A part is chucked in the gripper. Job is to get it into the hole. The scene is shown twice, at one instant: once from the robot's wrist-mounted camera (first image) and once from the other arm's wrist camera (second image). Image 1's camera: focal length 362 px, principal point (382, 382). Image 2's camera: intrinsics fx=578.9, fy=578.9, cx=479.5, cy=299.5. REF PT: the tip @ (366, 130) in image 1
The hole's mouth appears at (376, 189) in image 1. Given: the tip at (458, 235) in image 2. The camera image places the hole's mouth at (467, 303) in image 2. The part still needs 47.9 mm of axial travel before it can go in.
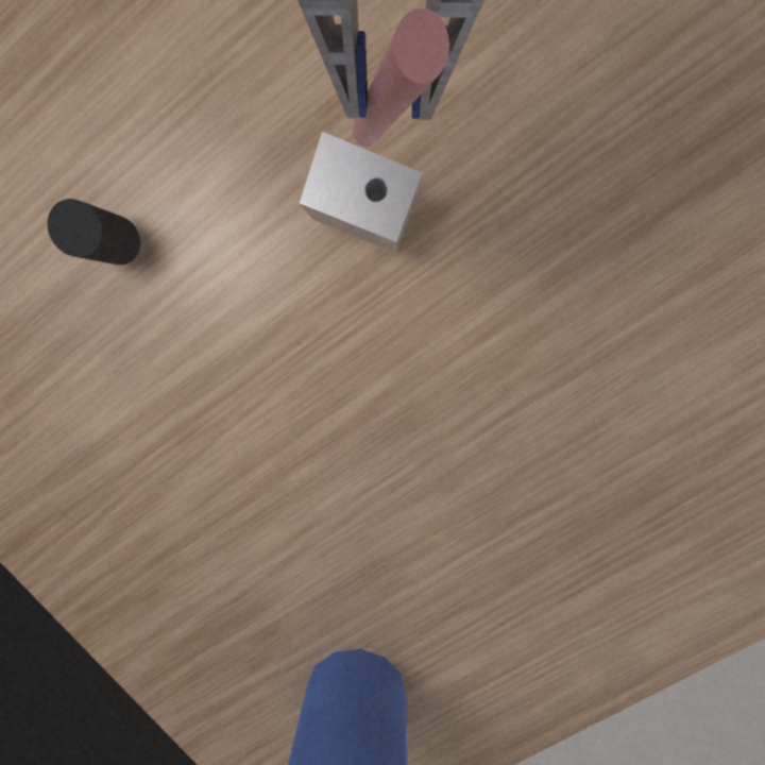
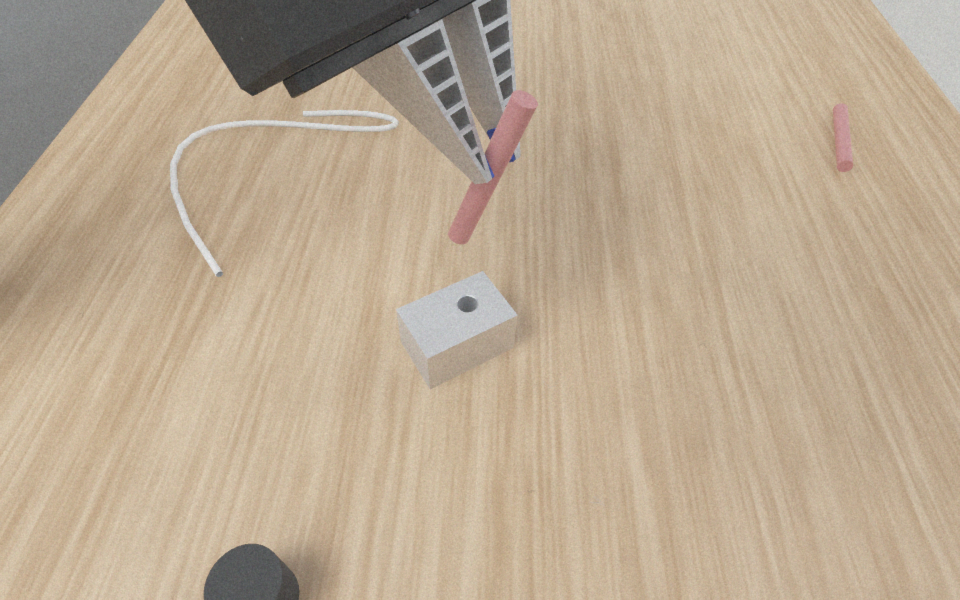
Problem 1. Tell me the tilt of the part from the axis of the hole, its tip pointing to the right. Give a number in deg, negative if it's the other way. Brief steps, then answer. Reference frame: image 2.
Tip at (458, 235)
50 mm back along its center line: (500, 150)
If it were straight, that would be at (457, 143)
The difference has a component of 42.3 px to the right
At about 2.61 px/mm, that's 42.3 / 2.61 = 16.2 mm
Its rear end leans asin(16.2 / 50) = 19° that way, so its tip points to the left
Answer: -19
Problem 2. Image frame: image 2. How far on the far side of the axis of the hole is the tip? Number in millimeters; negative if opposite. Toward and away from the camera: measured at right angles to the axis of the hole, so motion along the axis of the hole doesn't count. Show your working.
Image 2: tip at (458, 235), hole at (467, 303)
Image 1: tip at (366, 130), hole at (376, 189)
Let g be the gap along the axis, d the offset away from image 2's camera, and s the offset to the right in image 2
s ≈ -4.2 mm
In image 2 it looks 30.3 mm out along the axis: 0.61 g + 0.79 d + 0.01 s = 30.3
In image 1 it looks -0.8 mm across the axis (right is positive): 0.85 d + 0.52 s = -0.8
Solving: g = 47.6 mm, d = 1.6 mm
Answer: 1.6
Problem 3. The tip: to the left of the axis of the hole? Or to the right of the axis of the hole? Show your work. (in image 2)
Tip at (458, 235), hole at (467, 303)
Gap along the axis ≈ 47.9 mm
Pushed straight in, it lands at (459, 301)
Its miss has a component of 8.3 px to the left
Scale that way ≈ 1.95 px/mm
Offset = 8.3 / 1.95 = 4.3 mm
Answer: left
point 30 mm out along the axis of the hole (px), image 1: (372, 164)
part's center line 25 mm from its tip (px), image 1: (377, 113)
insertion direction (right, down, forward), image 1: [0.03, -0.18, 0.98]
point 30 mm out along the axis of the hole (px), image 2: (467, 264)
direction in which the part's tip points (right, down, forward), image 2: [-0.35, 0.57, 0.74]
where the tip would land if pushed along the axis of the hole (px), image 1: (373, 180)
